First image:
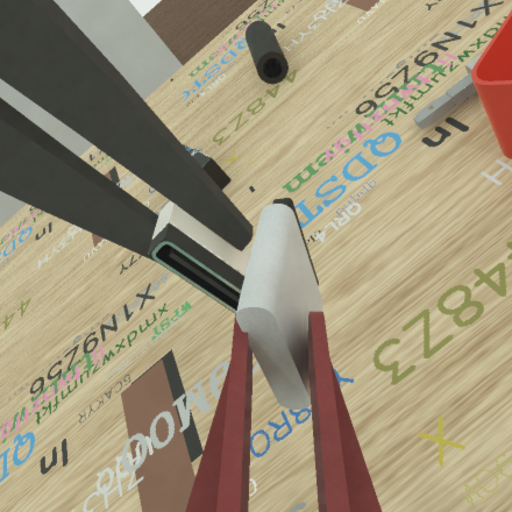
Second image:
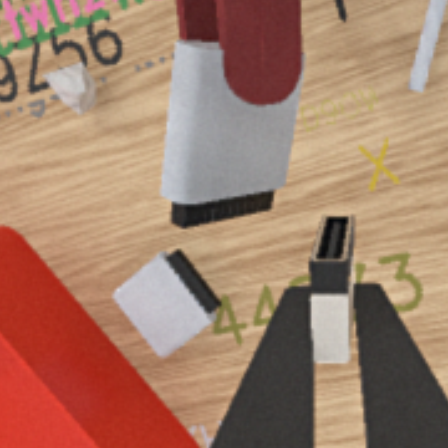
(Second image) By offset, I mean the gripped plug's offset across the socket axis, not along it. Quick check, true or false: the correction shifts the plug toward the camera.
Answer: True
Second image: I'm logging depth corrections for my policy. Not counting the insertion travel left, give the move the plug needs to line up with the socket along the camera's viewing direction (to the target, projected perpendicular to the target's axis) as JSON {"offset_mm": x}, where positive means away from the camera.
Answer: {"offset_mm": -13.0}
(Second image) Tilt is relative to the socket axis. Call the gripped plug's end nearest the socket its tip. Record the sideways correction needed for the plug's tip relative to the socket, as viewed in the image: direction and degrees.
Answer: Right, 12°
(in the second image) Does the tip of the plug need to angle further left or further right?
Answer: Further right
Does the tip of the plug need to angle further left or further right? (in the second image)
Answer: Further right
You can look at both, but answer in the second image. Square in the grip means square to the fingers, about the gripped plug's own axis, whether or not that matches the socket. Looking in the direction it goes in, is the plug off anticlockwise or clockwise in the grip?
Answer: anticlockwise
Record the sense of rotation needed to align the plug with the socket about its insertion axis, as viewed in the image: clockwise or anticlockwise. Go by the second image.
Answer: anticlockwise
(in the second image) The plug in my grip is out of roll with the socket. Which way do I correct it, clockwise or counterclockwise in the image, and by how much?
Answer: Counterclockwise, by 32°.
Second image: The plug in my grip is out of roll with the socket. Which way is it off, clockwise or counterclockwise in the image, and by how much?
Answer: Clockwise, by 32°.
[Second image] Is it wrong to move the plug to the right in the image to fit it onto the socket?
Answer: No
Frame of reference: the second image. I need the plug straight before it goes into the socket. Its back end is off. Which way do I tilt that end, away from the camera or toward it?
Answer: Away from the camera.
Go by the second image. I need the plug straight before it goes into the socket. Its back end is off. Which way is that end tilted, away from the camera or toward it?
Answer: Toward the camera.
